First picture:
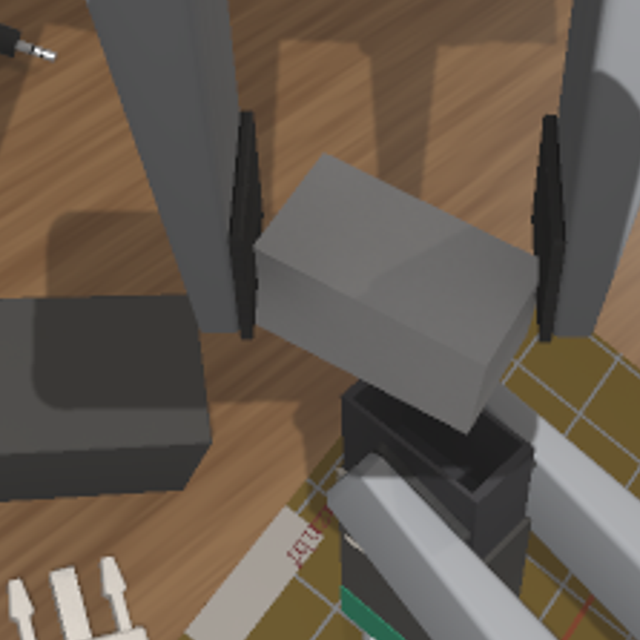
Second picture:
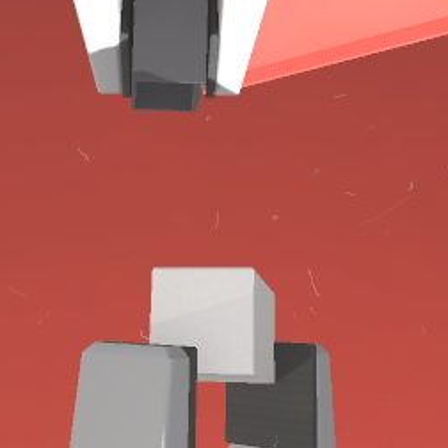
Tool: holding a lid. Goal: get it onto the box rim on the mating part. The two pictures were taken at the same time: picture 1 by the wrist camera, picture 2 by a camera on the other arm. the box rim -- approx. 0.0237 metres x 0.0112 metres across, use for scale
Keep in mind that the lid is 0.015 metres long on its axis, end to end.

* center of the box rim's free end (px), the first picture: (436, 421)
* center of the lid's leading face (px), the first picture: (389, 329)
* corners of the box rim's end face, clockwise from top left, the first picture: (340, 395), (399, 344), (535, 447), (477, 503)
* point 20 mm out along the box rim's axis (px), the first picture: (441, 329)
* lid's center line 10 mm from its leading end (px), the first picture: (397, 279)
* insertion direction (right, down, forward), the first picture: [-0.01, 0.60, 0.80]
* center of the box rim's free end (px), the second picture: (165, 96)
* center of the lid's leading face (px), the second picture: (218, 280)
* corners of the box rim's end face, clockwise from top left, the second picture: (131, 79), (205, 82), (195, 112), (131, 109)
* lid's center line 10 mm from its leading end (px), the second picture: (216, 346)
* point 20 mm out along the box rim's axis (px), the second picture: (161, 220)
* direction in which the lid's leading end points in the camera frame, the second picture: [0.03, -0.94, 0.34]
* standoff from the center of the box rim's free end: 29.0 mm
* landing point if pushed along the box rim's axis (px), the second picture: (221, 99)
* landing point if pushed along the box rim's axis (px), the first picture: (388, 465)

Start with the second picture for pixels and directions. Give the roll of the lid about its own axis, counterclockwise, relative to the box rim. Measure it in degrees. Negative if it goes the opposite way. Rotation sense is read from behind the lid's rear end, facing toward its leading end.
+15

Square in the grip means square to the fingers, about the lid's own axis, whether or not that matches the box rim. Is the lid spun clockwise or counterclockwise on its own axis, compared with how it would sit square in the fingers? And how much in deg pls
clockwise, 28 degrees

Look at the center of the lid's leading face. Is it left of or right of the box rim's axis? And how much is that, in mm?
right, 9.1 mm

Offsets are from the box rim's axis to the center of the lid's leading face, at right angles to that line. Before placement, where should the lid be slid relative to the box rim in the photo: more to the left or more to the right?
It should be slid more to the left.

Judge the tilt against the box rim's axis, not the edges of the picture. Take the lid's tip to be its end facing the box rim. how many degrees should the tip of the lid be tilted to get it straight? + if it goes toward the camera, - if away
+6°

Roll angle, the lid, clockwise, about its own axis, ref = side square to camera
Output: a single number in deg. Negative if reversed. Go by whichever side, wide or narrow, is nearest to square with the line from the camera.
-9

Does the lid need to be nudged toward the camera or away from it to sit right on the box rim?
Toward it

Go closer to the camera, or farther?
Closer.

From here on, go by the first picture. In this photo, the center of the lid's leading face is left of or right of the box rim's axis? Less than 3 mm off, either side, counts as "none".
left

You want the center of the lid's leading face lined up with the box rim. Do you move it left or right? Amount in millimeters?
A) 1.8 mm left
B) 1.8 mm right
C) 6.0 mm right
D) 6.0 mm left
C
